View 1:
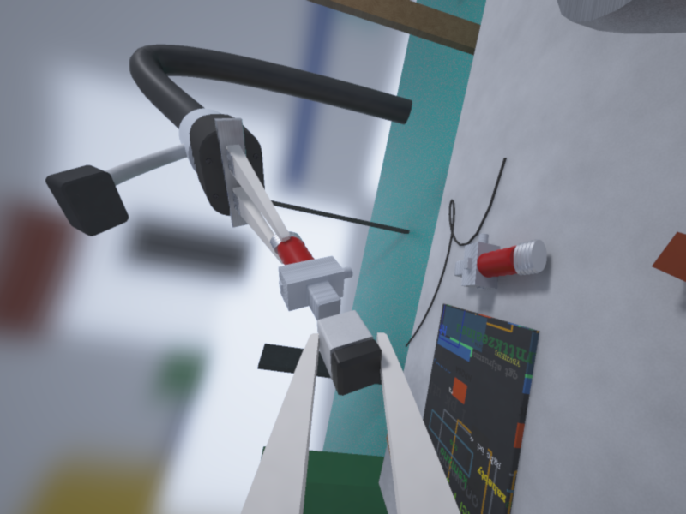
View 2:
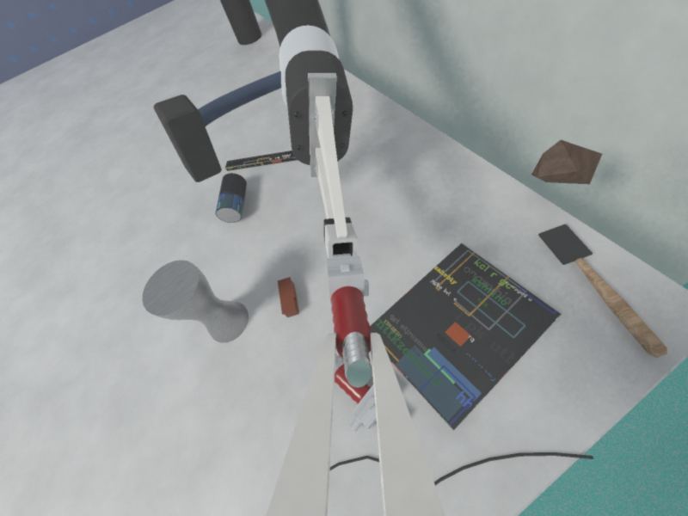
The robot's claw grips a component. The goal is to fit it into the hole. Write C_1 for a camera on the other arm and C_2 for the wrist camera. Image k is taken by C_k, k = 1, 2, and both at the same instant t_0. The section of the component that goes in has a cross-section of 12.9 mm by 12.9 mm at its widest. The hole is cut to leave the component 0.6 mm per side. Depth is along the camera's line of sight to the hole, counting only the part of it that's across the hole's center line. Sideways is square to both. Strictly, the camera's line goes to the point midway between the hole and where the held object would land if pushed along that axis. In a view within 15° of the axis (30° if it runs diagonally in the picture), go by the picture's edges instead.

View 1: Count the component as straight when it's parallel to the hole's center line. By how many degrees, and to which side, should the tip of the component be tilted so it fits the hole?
2° to the left

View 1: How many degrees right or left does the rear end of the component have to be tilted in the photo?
2° right.

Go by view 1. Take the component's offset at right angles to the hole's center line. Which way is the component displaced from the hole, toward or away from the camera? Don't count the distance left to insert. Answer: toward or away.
toward

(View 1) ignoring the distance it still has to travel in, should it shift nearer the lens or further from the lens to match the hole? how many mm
further from the lens, 3 mm

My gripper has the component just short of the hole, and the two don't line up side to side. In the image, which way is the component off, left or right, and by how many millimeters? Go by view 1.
Right, 1 mm

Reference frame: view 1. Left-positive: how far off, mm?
-1 mm

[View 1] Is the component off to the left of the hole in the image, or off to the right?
It's off to the right.

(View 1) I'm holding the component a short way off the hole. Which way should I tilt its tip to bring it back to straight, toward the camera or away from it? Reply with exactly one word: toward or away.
toward

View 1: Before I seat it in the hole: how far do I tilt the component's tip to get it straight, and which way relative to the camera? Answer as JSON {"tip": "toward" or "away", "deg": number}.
{"tip": "toward", "deg": 5}
